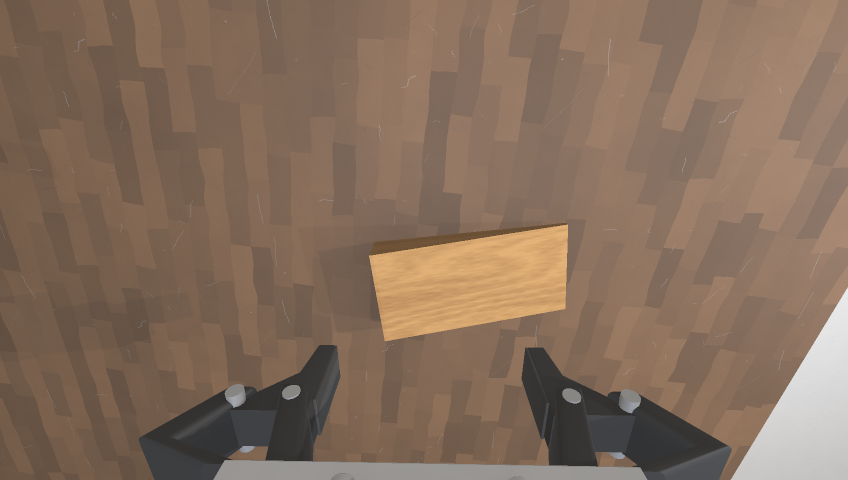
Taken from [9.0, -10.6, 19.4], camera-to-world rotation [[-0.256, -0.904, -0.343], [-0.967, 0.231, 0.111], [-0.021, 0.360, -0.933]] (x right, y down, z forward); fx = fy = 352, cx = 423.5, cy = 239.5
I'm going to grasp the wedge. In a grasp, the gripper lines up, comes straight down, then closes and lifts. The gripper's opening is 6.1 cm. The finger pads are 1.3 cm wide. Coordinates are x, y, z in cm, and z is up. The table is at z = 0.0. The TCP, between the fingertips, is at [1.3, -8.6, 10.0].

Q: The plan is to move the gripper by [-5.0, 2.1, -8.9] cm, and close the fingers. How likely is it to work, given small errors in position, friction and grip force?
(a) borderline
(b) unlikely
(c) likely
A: b

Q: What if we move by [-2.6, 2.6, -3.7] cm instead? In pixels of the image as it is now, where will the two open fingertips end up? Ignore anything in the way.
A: [325, 360] and [456, 362]

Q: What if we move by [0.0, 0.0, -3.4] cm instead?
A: [357, 306] and [502, 307]
